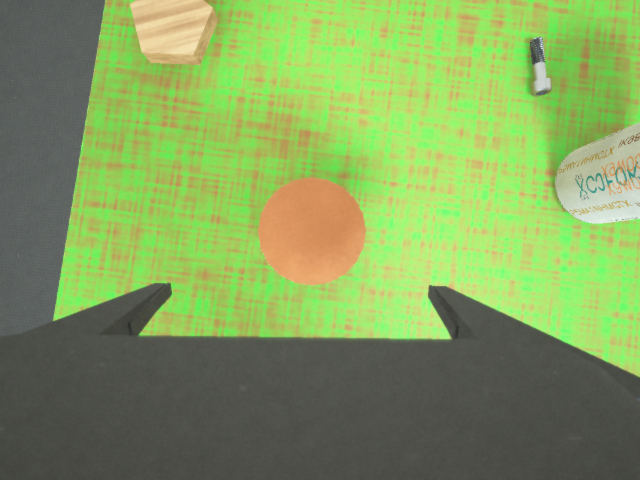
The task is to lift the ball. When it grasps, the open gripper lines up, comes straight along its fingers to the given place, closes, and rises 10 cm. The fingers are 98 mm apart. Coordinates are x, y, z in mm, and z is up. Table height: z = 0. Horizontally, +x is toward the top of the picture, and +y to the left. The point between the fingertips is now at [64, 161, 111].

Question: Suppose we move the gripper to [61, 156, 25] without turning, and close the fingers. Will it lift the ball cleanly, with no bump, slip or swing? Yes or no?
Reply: No
